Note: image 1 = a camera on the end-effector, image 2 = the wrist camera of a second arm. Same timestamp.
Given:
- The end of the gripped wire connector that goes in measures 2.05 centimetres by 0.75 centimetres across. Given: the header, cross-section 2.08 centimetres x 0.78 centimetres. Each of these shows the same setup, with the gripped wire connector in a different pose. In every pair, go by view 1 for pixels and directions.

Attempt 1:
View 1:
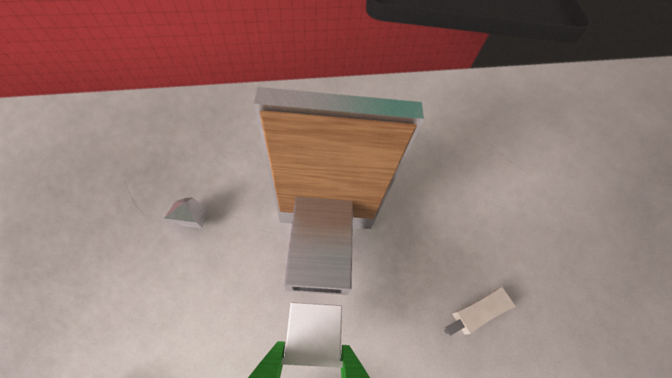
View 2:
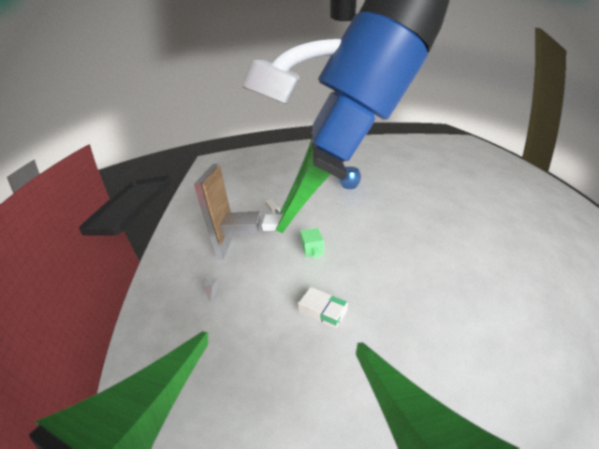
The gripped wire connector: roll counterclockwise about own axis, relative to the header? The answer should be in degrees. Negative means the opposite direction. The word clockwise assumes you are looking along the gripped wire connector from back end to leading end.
0.0
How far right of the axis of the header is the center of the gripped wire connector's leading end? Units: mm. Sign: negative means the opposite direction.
0.0
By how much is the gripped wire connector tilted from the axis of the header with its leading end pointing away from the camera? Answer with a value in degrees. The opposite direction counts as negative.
0.0
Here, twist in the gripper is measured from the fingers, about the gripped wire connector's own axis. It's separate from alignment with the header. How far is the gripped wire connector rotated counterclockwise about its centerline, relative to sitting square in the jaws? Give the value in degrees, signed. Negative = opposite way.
0.0
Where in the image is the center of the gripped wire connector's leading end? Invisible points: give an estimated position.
[316, 305]
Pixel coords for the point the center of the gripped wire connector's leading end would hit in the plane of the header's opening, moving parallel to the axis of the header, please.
[317, 290]

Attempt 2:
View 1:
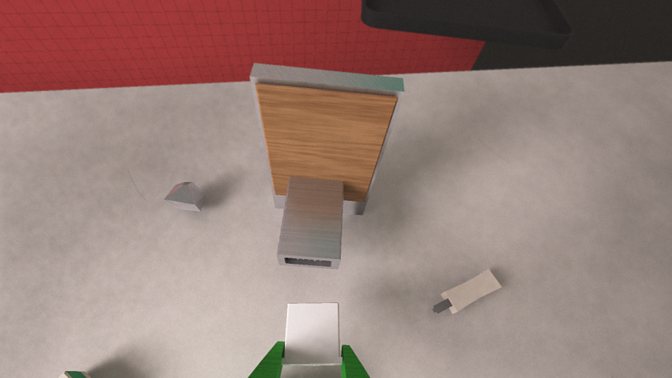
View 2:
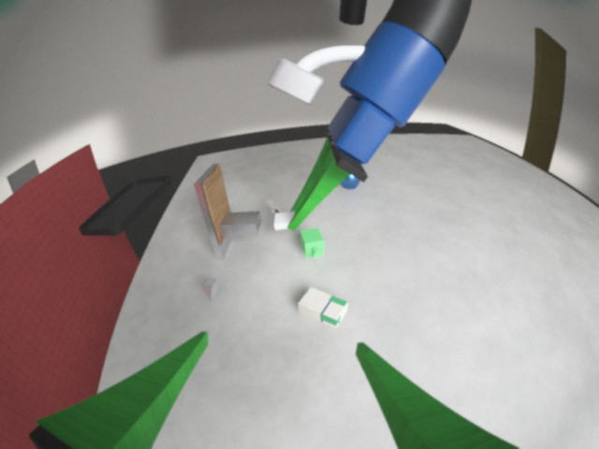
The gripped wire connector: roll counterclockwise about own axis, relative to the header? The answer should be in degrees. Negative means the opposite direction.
4.3
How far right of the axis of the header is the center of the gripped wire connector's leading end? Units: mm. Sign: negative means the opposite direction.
3.8
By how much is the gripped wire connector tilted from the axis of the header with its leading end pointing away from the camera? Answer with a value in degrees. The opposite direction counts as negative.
2.4
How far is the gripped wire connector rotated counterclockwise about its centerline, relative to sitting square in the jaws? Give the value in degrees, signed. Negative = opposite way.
4.3
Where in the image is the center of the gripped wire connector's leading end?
[313, 304]
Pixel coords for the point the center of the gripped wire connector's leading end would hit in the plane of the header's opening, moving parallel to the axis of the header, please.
[317, 264]

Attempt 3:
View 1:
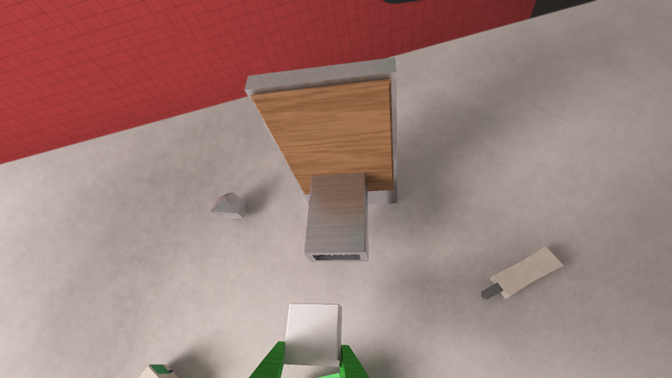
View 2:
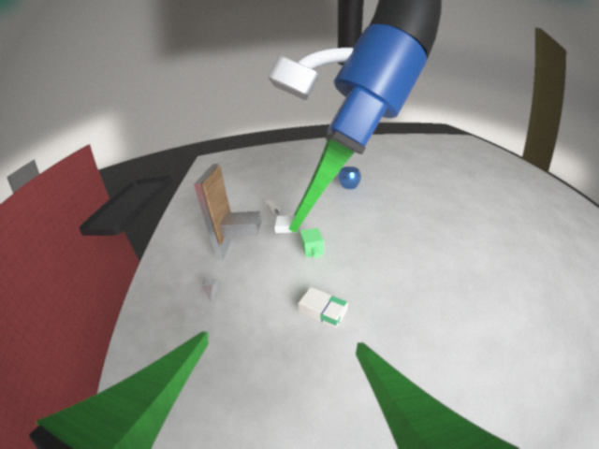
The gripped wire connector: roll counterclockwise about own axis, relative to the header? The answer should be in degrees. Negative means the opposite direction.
0.4
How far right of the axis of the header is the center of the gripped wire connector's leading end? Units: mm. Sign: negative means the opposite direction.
-7.6
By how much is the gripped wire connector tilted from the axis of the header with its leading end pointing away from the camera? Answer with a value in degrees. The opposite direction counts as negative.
0.5
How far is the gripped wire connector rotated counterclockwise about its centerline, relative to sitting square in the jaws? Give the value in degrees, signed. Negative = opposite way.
15.1
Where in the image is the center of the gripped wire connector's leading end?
[316, 305]
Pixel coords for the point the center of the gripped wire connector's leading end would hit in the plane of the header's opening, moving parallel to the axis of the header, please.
[319, 256]

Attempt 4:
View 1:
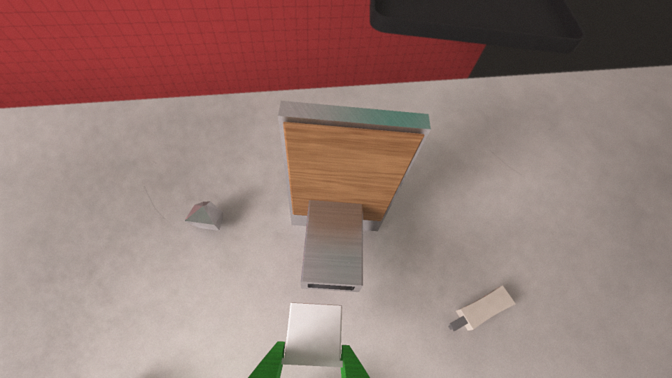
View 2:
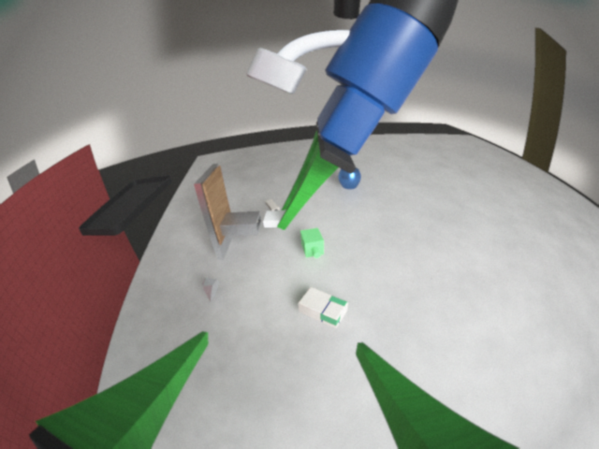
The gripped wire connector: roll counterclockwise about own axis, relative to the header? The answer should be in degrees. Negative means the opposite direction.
0.0
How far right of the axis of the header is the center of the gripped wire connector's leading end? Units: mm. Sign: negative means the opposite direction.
-5.7
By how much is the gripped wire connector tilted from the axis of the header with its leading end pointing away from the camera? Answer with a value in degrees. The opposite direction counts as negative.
-0.5
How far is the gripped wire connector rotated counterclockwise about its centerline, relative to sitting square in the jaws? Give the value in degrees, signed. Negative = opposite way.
0.0
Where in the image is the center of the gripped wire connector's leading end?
[316, 305]
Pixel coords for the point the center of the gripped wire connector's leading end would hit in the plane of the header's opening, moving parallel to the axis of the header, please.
[318, 282]
